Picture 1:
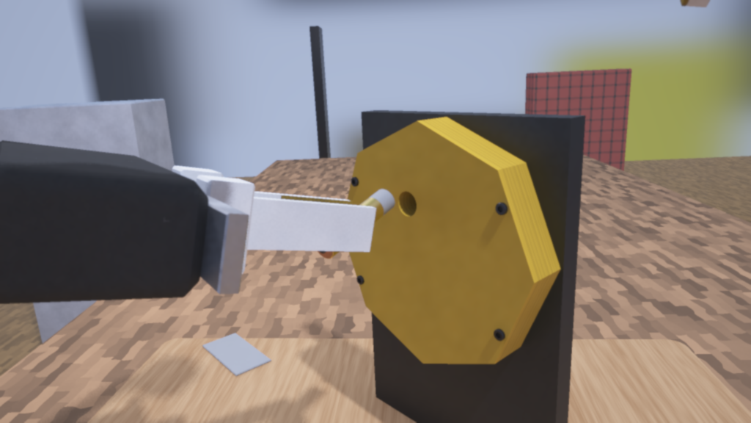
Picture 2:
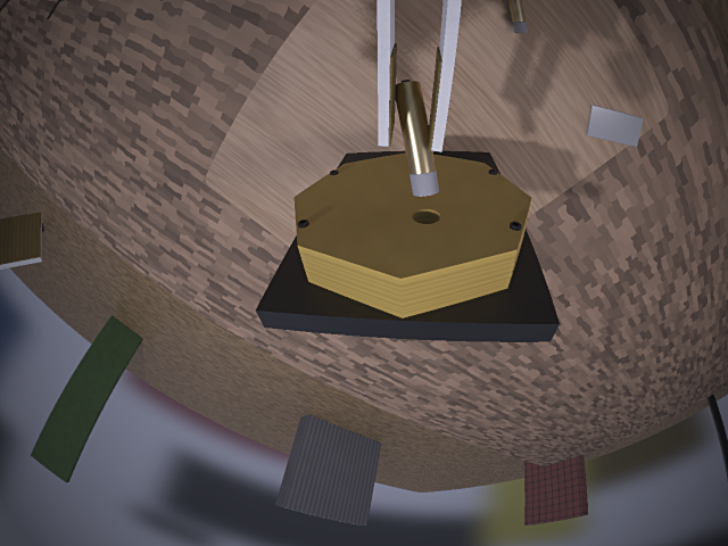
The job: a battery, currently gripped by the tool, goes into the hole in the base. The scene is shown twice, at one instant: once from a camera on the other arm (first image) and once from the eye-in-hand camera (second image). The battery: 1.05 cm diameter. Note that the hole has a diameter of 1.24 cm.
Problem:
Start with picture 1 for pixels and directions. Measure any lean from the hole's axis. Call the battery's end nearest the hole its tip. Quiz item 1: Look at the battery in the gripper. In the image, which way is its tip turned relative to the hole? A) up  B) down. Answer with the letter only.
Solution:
A
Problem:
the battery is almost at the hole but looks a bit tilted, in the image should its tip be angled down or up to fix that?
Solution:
its tip should be angled down.
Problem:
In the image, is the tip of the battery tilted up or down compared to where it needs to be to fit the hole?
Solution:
up
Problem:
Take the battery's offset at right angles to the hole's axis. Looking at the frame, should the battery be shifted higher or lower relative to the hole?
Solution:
Lower
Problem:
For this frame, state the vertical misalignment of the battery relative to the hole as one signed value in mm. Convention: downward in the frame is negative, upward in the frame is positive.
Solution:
+5.0 mm
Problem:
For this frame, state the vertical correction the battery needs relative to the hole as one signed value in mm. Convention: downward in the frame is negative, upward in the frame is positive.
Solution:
-5.0 mm
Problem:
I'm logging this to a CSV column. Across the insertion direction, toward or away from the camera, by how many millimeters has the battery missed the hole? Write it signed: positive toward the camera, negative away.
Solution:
1.7
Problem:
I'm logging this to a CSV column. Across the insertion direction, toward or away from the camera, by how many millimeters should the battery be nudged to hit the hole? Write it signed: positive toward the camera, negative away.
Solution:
-1.7
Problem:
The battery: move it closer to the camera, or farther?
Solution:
Farther
